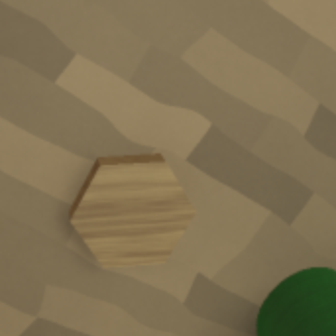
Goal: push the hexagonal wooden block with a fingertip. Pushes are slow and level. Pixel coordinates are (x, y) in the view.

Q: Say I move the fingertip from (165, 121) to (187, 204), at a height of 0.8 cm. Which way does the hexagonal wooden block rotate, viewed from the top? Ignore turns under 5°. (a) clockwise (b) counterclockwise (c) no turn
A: a
